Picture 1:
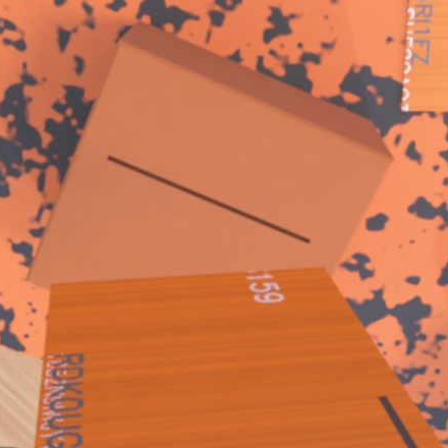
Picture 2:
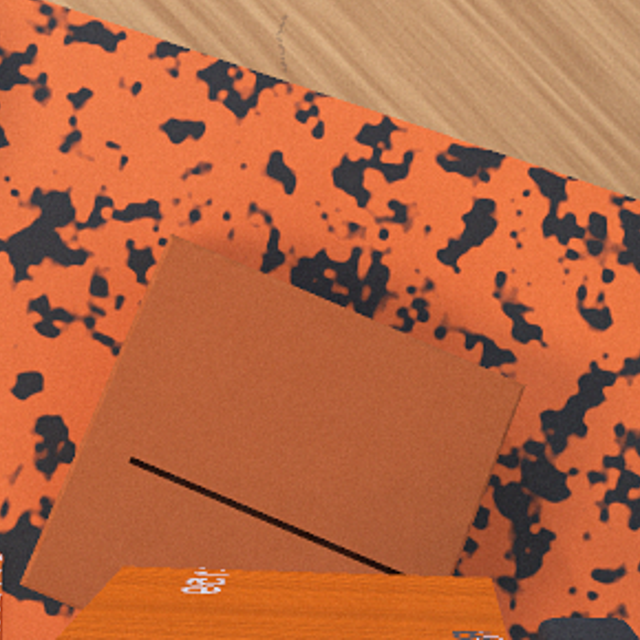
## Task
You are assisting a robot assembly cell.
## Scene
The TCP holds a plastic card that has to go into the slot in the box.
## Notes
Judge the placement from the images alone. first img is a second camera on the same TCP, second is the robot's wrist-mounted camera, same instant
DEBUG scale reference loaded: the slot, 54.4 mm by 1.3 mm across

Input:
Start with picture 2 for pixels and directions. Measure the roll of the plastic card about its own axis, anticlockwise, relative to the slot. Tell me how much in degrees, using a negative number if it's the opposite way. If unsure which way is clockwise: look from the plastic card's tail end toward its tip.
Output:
23

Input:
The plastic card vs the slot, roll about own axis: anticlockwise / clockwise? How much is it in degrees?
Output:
Anticlockwise, 23°

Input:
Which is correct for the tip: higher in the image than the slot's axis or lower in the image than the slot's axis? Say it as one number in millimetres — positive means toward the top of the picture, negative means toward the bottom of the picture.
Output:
0.8

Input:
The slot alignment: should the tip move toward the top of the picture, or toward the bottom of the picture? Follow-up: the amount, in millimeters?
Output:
Down, 0.8 mm

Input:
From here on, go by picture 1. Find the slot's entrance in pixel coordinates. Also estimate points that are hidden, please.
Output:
(209, 200)

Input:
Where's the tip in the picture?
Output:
(190, 276)

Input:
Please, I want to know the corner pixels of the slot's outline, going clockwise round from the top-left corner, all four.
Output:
(112, 156), (307, 238), (305, 242), (110, 161)

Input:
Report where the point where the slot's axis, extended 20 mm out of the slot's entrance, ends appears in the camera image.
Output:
(205, 230)

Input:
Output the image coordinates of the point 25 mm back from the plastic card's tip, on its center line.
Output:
(208, 340)

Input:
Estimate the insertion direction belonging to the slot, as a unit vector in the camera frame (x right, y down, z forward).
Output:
[0.05, -0.30, 0.95]

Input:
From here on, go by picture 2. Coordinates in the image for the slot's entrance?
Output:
(268, 518)

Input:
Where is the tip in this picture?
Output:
(303, 574)

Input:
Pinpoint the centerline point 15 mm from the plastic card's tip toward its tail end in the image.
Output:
(294, 602)

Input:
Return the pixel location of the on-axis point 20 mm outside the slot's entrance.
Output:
(277, 544)

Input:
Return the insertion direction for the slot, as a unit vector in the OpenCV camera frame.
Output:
[-0.05, 0.12, 0.99]

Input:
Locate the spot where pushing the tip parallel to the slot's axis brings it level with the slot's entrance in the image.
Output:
(278, 514)

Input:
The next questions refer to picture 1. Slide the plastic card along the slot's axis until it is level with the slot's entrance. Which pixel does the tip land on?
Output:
(202, 203)

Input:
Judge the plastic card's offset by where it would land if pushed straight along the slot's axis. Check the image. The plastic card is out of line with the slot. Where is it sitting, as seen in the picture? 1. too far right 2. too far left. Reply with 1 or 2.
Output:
2

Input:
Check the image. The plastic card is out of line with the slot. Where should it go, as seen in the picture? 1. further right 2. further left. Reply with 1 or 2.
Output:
1
